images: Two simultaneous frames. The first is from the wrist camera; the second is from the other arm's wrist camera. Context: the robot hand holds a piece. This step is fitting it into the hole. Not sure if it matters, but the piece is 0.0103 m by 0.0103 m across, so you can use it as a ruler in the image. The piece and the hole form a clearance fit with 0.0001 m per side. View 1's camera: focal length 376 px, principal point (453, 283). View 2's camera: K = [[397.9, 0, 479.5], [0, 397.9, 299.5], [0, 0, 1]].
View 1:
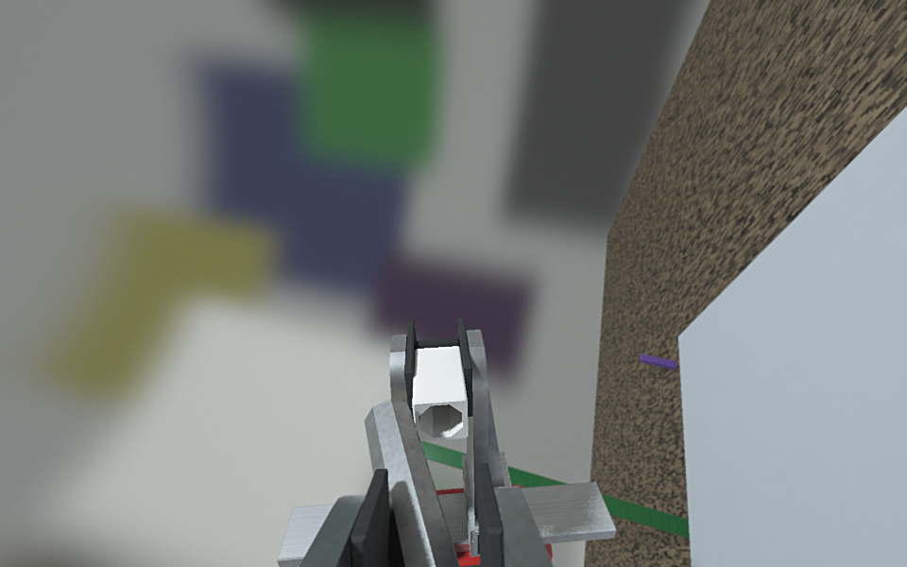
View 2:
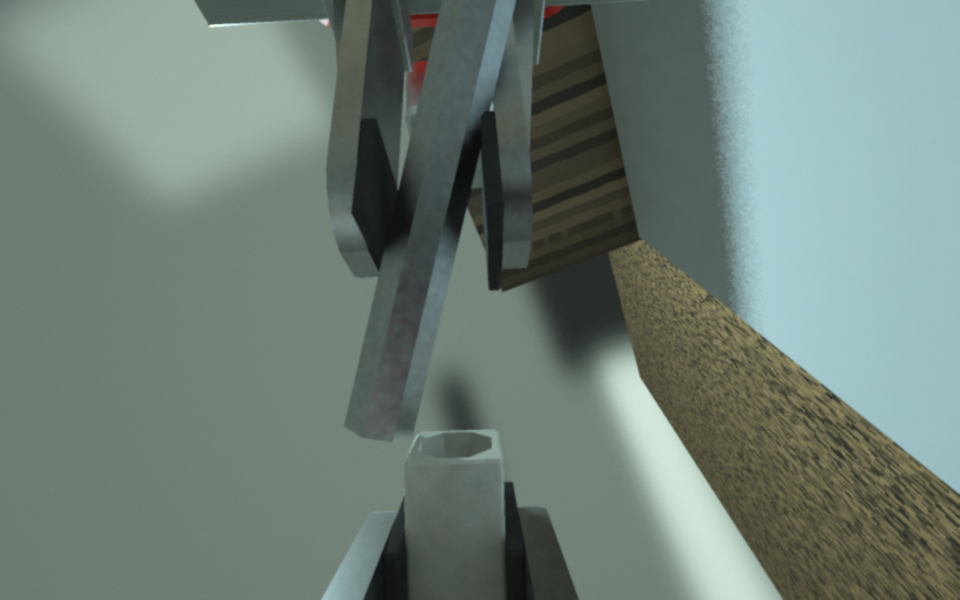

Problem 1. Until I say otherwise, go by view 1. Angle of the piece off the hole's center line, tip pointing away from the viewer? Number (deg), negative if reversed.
-1
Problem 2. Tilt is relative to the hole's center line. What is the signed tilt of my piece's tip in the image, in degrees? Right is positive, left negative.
-16°
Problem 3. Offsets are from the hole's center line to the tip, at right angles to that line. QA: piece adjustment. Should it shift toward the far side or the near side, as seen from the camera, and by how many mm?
Far side, 3.0 mm
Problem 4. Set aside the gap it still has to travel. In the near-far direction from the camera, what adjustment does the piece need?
Move it farther from the camera.
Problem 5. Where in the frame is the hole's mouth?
(441, 421)
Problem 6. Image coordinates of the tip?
(388, 417)
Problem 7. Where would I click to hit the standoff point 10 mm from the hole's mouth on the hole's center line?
(442, 456)
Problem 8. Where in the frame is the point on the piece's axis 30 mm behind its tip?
(421, 552)
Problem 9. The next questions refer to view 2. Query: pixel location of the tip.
(379, 426)
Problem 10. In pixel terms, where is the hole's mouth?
(455, 443)
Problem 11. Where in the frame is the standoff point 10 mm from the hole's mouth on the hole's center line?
(453, 374)
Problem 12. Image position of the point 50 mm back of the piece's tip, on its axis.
(453, 109)
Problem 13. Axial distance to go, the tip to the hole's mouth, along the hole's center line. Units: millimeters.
1.7 mm
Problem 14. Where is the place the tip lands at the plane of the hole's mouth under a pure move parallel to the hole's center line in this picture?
(379, 436)
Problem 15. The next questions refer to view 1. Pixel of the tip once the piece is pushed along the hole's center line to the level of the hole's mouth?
(389, 412)
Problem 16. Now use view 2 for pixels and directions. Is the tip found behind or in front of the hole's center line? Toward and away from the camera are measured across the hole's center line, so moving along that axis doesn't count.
behind
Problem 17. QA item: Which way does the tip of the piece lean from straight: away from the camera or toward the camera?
The tip leans 6° away from the camera.
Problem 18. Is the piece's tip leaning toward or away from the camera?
It's leaning away from the camera.
